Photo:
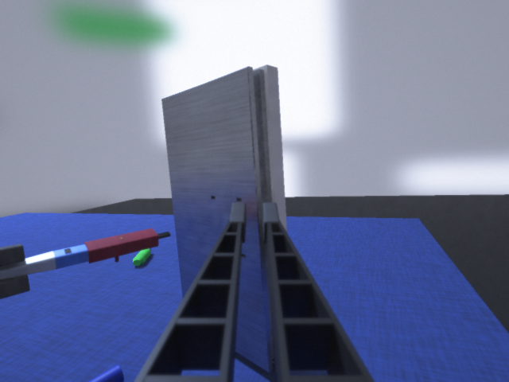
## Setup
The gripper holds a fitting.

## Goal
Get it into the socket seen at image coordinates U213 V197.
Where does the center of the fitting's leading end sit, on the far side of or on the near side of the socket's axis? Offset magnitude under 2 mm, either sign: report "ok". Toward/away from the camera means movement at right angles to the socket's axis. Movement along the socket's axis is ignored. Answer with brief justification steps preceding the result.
Tip at (169, 233), socket at (213, 197)
Gap along the axis ≈ 24.1 mm
Pushed straight in, it lands at (202, 224)
Its miss has a component of 16.3 px to the far side
Scale that way ≈ 0.93 px/mm
Offset = 16.3 / 0.93 = 17.5 mm
=> far side
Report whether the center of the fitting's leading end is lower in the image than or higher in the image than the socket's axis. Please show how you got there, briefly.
Tip at (169, 233), socket at (213, 197)
Gap along the axis ≈ 24.1 mm
Pushed straight in, it lands at (202, 224)
Its miss has a component of 24.1 px toward the bottom of the picture
Scale that way ≈ 1.58 px/mm
Offset = 24.1 / 1.58 = 15.3 mm
=> lower
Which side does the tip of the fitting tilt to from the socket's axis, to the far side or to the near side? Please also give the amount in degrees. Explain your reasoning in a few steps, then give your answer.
If it were straight, the fitting would be seen about 62° from end-on
It's seen about 68° from end-on
Its rear end leans 68 - 62 = 6° to the far side, so its tip points to the near side
=> near side, 6°
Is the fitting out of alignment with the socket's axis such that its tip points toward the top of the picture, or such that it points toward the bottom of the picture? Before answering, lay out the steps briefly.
Tip at (169, 233)
50 mm back along its center line: (70, 256)
If it were straight, that would be at (72, 260)
The difference has a component of 3.9 px toward the top of the picture
At about 2.12 px/mm, that's 3.9 / 2.12 = 1.8 mm
Its rear end leans asin(1.8 / 50) = 2° that way, so its tip points toward the bottom of the picture
=> down
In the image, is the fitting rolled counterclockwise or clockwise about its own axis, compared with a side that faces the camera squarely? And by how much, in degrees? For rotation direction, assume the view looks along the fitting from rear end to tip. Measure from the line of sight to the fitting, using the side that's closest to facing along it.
Unclear from this view: somewhere between 88° clockwise and 22° clockwise. A closer look or another angle would help.
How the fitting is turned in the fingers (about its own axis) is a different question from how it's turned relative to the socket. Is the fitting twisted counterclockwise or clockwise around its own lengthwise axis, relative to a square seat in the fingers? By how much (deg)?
Unclear from this view: somewhere between 46° clockwise and 20° counterclockwise. A closer look or another angle would help.
